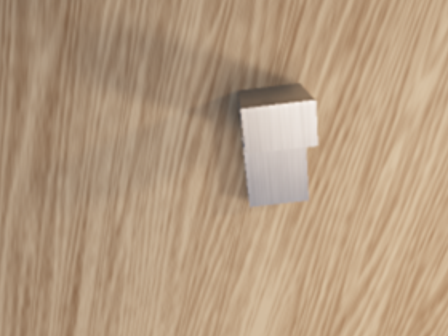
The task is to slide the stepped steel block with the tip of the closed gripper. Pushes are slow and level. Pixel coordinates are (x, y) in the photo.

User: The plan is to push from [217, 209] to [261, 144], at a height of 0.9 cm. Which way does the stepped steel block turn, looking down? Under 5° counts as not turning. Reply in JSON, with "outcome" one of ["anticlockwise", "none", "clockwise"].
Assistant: {"outcome": "anticlockwise"}
